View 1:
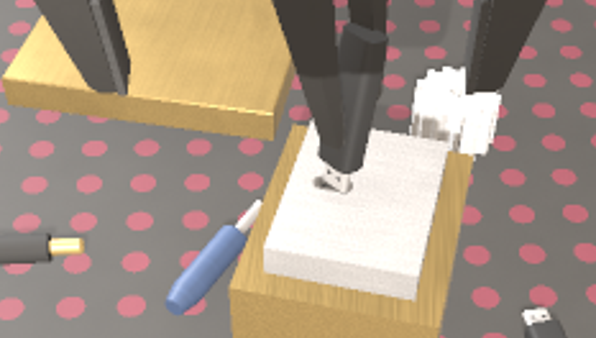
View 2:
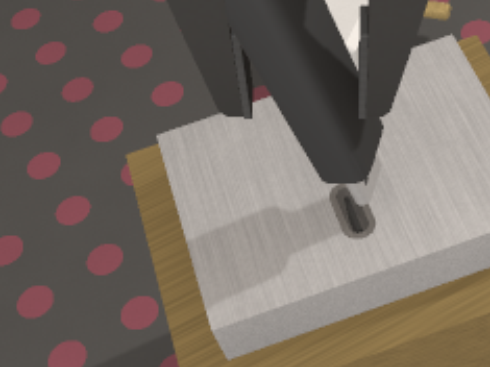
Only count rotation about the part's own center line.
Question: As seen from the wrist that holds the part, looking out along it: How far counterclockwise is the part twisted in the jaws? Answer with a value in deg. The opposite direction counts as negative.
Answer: -16
